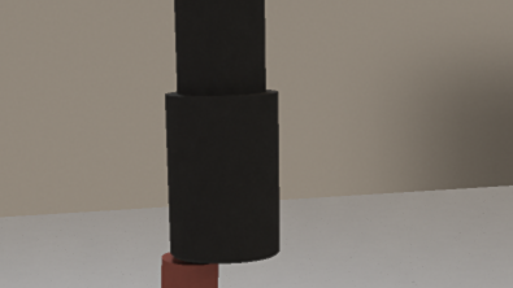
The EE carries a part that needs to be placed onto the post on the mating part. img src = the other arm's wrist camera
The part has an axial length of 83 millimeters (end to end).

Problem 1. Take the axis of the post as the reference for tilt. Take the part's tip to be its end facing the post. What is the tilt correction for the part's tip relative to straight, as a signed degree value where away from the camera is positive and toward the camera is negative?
+4.1°

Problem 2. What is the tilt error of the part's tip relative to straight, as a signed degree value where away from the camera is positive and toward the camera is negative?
-4.1°

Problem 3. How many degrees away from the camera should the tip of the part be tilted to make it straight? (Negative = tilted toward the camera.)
4.1°

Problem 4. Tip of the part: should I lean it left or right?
Left.

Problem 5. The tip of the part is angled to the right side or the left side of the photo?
It is angled to the right side.

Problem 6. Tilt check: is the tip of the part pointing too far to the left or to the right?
right

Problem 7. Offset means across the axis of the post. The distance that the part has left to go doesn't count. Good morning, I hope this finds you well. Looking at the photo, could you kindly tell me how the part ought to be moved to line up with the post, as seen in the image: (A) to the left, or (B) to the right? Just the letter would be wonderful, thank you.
A

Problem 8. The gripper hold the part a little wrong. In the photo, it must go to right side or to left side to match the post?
Left side
